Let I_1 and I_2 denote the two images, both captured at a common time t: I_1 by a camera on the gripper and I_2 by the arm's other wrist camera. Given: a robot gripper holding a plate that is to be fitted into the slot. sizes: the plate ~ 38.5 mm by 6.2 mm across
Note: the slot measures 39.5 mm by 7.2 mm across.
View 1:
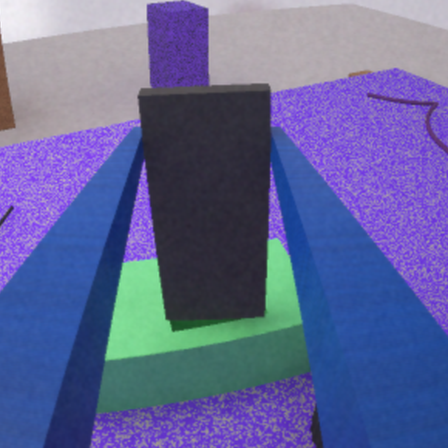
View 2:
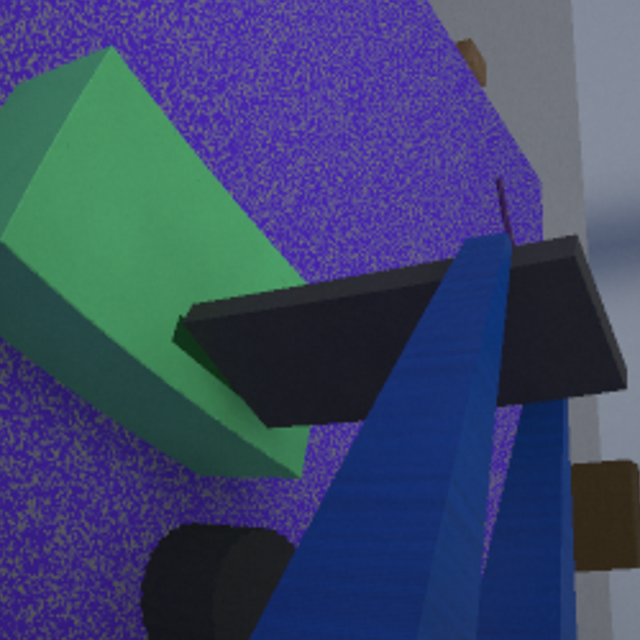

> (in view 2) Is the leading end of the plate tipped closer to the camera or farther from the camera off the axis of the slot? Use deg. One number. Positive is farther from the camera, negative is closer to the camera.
+1
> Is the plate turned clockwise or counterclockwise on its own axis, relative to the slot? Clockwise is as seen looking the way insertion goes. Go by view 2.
Clockwise
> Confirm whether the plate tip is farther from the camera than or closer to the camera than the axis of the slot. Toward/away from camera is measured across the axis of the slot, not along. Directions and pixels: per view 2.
Closer
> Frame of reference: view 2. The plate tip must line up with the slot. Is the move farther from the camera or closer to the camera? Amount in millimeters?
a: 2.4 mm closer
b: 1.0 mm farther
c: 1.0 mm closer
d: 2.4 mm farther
d
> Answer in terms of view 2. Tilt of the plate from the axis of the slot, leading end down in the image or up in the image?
Down
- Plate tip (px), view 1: x=215, y=314
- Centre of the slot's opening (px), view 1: x=219, y=317
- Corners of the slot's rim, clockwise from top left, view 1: x=168, y=318, x=262, y=301, x=268, y=313, x=172, y=332
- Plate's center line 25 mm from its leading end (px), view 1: x=213, y=268
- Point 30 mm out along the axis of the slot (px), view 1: x=219, y=262
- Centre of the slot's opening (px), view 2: x=224, y=368
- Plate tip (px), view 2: x=229, y=369
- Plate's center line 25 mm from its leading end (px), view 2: x=312, y=360
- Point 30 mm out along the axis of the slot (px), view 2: x=323, y=361
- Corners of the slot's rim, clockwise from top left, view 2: x=180, y=314, x=270, y=392, x=264, y=416, x=171, y=341
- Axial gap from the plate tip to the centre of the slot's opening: 3.8 mm
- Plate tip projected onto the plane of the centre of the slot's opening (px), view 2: x=218, y=370
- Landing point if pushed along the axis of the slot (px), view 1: x=215, y=320
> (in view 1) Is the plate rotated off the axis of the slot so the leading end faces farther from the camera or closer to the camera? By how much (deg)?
1° closer
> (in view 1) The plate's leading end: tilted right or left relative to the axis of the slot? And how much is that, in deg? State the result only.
2° right
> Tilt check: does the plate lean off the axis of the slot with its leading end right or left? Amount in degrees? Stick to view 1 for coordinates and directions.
2° right
